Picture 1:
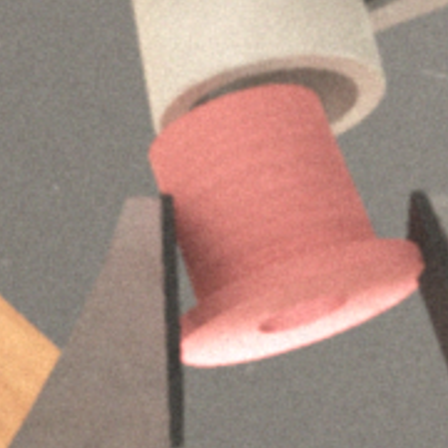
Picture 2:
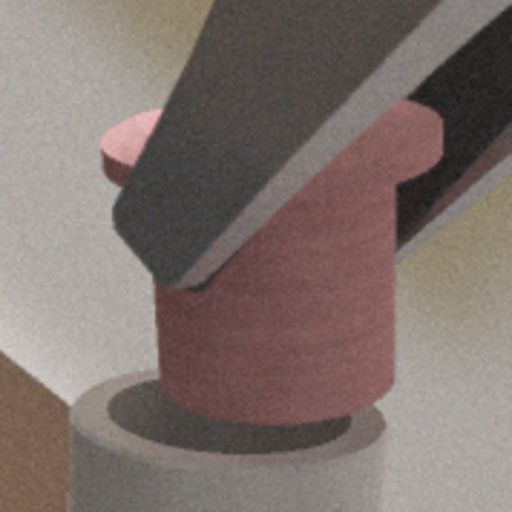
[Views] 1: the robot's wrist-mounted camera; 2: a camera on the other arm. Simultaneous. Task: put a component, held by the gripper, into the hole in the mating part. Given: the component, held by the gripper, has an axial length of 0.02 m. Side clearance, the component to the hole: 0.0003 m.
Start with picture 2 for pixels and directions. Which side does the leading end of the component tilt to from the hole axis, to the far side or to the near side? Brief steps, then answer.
If it were straight, the component would be seen about 73° from end-on
It's seen about 66° from end-on
Its back end leans 73 - 66 = 7° to the near side, so its leading end points to the far side
=> far side
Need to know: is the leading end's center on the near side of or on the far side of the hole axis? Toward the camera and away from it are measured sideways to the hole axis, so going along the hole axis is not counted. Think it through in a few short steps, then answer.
Picture 2: leading end at [275, 374], hole at [227, 411]
Picture 1: leading end at [234, 130], hole at [270, 111]
Let g be the gap along the axis, d the offset away from picture 2's camera, and s the offset to the right in picture 2
s ≈ 3.6 mm
In picture 2 it looks 3.2 mm out along the axis: 0.95 g + 0.32 d - 0.01 s = 3.2
In picture 1 it looks -4.1 mm across the axis (right is positive): -0.94 d - 0.35 s = -4.1
Solving: g = 2.4 mm, d = 3.0 mm
=> far side
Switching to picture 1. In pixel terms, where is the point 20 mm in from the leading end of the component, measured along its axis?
[302, 314]
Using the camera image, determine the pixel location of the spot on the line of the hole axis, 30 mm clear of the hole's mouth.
[336, 398]
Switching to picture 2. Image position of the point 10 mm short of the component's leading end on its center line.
[271, 256]
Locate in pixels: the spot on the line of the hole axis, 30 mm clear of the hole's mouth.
[244, 23]
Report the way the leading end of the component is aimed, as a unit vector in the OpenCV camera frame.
[0.10, 0.93, 0.36]
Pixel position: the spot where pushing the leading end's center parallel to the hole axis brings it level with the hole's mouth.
[274, 401]
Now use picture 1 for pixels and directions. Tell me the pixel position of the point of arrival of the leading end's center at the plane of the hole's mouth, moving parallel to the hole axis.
[230, 110]
